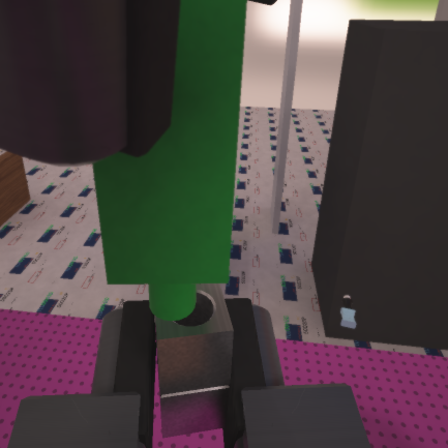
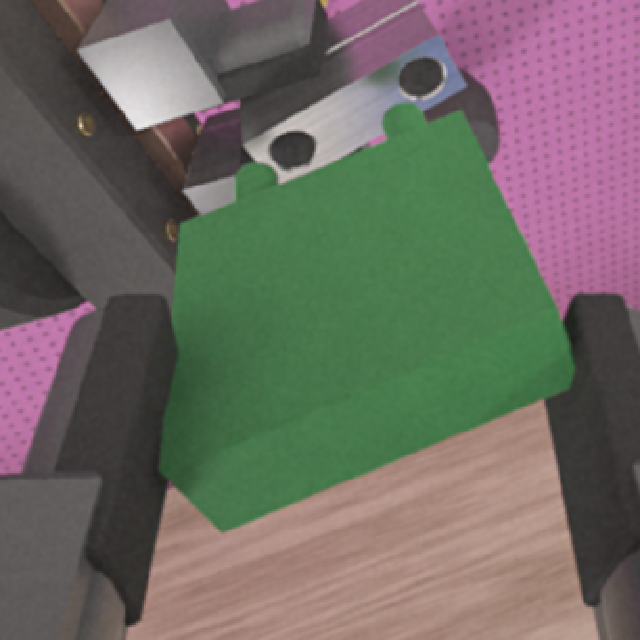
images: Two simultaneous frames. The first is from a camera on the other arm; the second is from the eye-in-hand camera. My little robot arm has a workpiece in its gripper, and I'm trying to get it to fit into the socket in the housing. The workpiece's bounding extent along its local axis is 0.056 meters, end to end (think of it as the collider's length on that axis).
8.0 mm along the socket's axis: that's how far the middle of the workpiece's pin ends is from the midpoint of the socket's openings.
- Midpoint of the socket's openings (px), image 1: (182, 260)
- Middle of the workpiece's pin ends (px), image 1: (175, 250)
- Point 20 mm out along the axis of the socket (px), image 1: (181, 184)
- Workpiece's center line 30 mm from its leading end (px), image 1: (173, 114)
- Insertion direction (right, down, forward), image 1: [-0.01, 0.91, 0.42]
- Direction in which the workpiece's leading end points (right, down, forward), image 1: [-0.02, 0.89, 0.46]
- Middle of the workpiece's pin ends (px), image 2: (329, 147)
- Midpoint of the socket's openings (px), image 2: (357, 114)
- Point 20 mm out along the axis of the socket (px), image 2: (378, 177)
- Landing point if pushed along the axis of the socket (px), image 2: (323, 124)
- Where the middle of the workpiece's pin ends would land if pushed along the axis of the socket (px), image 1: (176, 280)
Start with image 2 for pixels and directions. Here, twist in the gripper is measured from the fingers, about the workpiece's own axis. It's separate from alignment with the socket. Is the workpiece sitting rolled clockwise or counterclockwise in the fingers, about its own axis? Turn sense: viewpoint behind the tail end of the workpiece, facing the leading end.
Counterclockwise
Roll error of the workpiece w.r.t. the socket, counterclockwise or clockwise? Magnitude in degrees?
Clockwise, 7.5°
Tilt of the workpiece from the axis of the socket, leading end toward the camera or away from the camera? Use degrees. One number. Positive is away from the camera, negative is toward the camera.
-0.7
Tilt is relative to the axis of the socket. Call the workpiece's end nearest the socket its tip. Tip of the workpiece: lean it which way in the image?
Left
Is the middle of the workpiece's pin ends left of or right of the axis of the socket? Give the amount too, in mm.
Left, 7 mm
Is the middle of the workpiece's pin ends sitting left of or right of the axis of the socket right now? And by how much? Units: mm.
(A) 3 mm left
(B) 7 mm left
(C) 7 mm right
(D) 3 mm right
B
